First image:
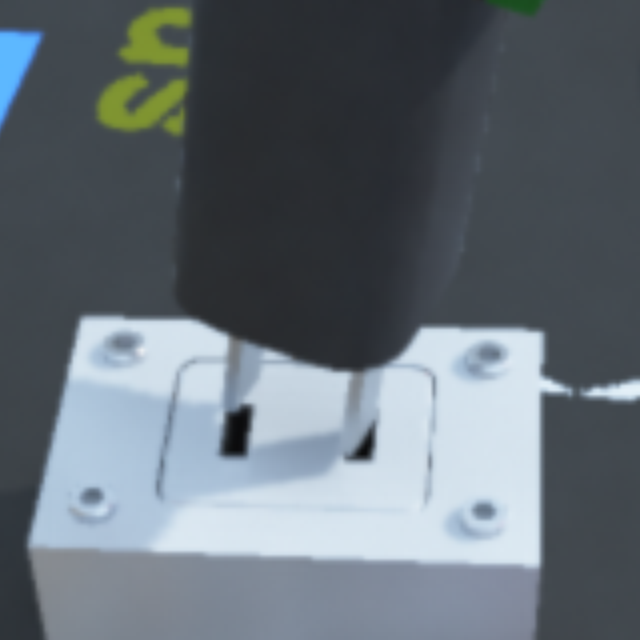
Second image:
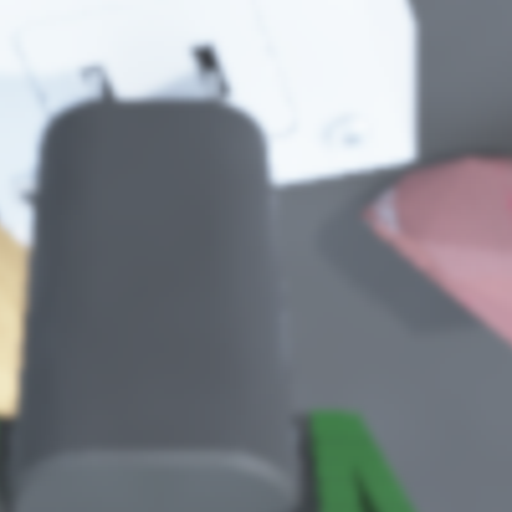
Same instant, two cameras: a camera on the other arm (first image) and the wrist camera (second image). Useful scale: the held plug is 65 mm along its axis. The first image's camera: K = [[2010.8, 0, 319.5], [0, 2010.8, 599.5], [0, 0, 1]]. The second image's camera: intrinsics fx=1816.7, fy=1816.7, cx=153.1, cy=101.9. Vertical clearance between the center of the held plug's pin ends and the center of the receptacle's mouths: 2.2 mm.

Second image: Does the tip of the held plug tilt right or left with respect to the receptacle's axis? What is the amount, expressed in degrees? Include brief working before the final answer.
Tip at [153, 94]
50 mm back along its center line: [153, 430]
If it were straight, that would be at [87, 455]
The difference has a component of 59.8 px right
At about 11.52 px/mm, that's 59.8 / 11.52 = 5.2 mm
Its back end leans asin(5.2 / 50) = 6° that way, so its tip points left
Answer: 6 degrees left

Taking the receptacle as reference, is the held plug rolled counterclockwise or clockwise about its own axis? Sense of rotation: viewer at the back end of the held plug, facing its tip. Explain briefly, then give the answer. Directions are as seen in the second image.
Across its tip, its midline runs from [88, 94] to [219, 94]
Matched to the receptacle, that would run from [91, 111] to [216, 77]
So it's rolled about 19° clockwise
Answer: clockwise

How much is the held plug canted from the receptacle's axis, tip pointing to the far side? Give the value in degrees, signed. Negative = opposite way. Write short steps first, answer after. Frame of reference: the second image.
Tip at [153, 94]
50 mm back along its center line: [153, 430]
If it were straight, that would be at [87, 455]
The difference has a component of 32.3 px to the near side
At about 7.41 px/mm, that's 32.3 / 7.41 = 4.4 mm
Its back end leans asin(4.4 / 50) = 5° that way, so its tip points to the far side
Answer: 5
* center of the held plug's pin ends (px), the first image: [298, 416]
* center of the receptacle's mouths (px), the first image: [298, 432]
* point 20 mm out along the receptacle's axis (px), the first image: [291, 277]
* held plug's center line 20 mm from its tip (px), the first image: [319, 256]
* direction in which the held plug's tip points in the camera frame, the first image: [-0.11, 0.68, 0.73]
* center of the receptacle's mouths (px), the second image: [156, 81]
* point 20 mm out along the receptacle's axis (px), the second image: [133, 205]
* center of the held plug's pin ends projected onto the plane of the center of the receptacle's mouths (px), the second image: [155, 81]
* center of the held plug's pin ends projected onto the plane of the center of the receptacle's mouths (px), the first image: [298, 432]
